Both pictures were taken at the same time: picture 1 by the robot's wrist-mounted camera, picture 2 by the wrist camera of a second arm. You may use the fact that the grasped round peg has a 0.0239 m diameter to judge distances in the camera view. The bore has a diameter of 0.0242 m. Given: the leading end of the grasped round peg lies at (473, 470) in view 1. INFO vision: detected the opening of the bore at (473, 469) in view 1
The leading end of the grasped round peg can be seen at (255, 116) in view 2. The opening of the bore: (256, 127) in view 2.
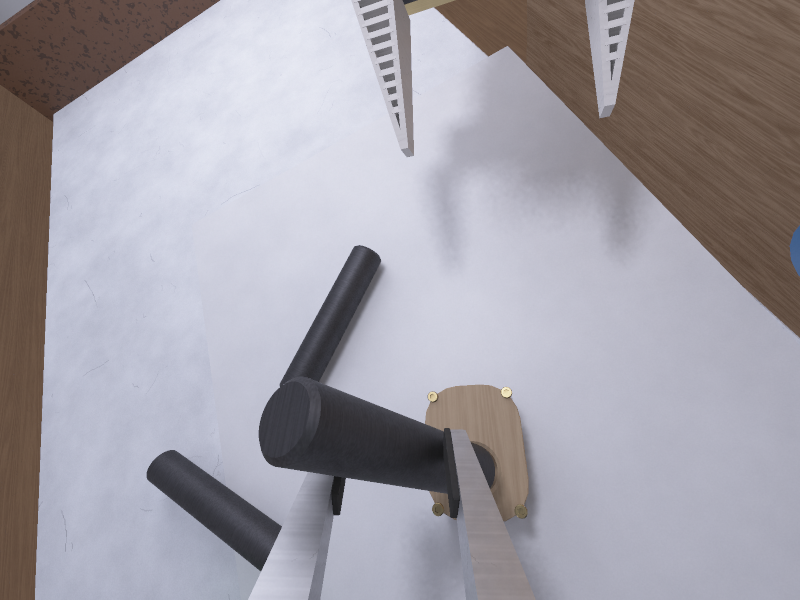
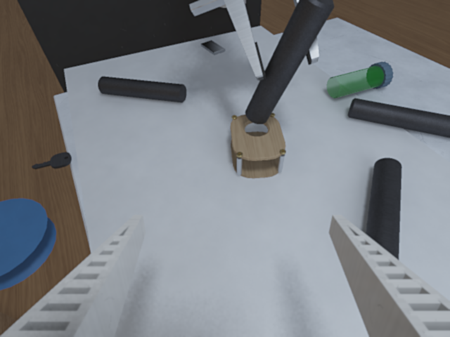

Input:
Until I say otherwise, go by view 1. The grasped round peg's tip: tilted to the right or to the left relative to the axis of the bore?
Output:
Right
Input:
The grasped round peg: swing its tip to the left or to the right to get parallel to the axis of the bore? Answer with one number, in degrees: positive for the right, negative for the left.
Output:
-18
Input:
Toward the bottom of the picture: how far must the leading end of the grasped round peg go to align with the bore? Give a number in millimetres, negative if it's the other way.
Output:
0.0
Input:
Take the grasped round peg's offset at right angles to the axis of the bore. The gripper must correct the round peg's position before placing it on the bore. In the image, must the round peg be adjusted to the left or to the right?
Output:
To the left
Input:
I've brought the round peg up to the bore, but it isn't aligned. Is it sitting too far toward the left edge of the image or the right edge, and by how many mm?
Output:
The right edge, 1.5 mm
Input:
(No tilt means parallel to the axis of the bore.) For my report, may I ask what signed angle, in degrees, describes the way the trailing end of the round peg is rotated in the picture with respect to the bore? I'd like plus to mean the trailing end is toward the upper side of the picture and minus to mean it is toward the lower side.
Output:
+8°
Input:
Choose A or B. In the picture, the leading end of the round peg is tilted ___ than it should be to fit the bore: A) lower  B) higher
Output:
A
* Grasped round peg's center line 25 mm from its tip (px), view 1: (448, 463)
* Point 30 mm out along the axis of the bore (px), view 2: (258, 103)
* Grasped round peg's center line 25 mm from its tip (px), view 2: (265, 98)
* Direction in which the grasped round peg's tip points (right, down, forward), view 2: [-0.29, 0.56, 0.78]
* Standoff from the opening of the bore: 14.3 mm
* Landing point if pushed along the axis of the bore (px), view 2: (254, 127)
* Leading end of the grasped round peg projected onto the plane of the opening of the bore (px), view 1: (476, 469)
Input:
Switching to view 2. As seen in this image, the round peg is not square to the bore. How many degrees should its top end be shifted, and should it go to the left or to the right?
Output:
19 degrees, to the left
